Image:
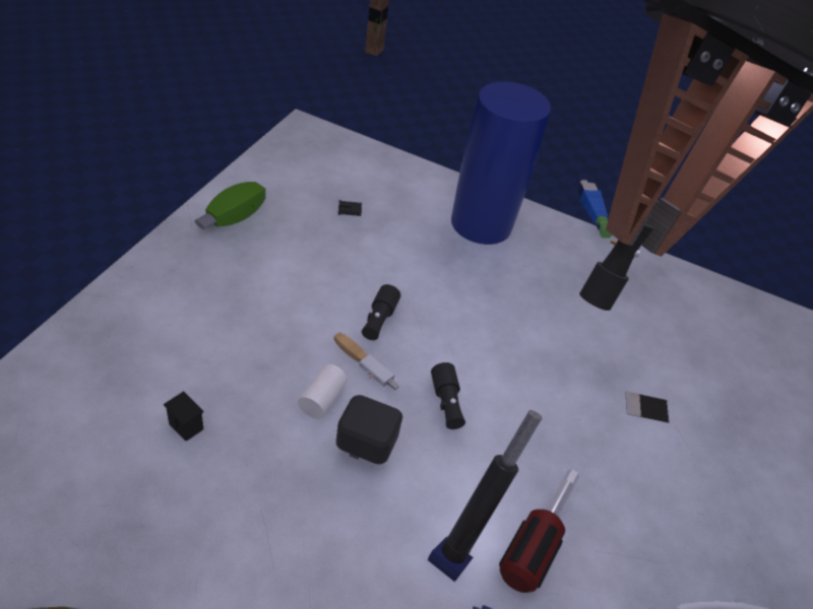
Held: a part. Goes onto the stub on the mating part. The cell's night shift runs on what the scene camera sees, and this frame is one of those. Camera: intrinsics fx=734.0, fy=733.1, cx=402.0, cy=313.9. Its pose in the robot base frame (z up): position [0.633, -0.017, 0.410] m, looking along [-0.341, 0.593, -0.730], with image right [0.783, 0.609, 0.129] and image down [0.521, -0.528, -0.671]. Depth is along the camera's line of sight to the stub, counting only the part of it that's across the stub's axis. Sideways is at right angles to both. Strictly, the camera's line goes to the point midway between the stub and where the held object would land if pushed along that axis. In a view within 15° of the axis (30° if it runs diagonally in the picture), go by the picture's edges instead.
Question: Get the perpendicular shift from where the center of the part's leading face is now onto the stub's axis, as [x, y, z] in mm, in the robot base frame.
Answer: [3.7, -2.7, 1.4]
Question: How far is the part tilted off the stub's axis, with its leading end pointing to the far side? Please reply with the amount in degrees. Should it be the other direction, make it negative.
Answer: +0.1
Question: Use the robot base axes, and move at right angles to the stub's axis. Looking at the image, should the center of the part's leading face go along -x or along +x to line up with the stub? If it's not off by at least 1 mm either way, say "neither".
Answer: +x
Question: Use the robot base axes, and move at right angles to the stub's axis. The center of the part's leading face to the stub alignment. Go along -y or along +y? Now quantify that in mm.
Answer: -y, 2.7 mm
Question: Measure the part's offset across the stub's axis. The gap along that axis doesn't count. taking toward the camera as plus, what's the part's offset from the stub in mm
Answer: -3.5 mm
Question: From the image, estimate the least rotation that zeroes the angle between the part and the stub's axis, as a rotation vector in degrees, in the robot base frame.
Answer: [0, 0, 0]
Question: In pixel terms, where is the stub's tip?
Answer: (535, 414)
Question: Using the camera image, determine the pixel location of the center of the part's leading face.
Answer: (594, 301)
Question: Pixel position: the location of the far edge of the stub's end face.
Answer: (536, 412)
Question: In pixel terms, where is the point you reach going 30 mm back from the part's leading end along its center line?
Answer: (624, 250)
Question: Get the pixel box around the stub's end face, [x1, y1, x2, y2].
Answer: [528, 410, 542, 419]
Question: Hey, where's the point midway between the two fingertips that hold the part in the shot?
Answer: (633, 243)
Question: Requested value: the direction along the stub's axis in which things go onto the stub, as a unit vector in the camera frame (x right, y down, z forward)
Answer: [-0.40, 0.84, 0.36]
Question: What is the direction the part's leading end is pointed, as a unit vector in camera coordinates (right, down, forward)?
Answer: [-0.40, 0.84, 0.36]
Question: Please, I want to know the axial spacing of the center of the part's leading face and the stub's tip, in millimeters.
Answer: 68.9 mm
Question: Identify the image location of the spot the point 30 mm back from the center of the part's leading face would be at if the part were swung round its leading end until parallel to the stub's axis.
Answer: (624, 250)
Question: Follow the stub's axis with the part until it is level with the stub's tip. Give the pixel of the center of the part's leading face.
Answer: (531, 409)
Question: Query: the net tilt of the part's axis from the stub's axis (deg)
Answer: 0.1°
